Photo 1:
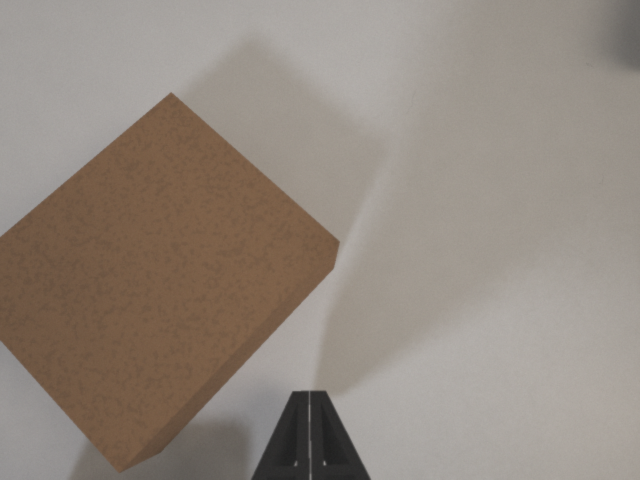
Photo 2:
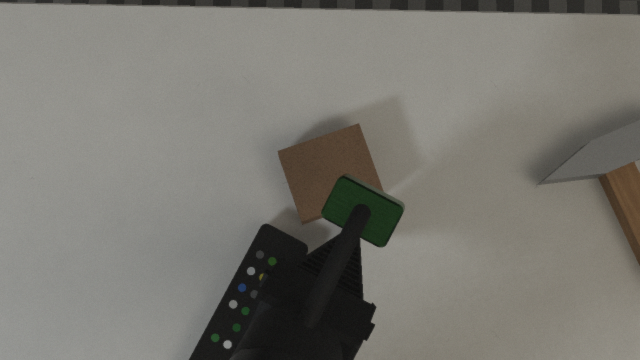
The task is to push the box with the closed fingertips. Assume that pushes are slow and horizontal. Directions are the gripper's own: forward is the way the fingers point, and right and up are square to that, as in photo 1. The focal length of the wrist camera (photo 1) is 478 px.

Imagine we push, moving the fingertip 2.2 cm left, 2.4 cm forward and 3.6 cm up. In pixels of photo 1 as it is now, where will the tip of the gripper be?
(234, 261)

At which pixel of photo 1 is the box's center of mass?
(165, 274)

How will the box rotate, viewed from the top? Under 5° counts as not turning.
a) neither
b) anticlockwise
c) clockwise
b

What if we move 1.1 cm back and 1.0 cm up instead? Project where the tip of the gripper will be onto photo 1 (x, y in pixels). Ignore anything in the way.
(309, 409)
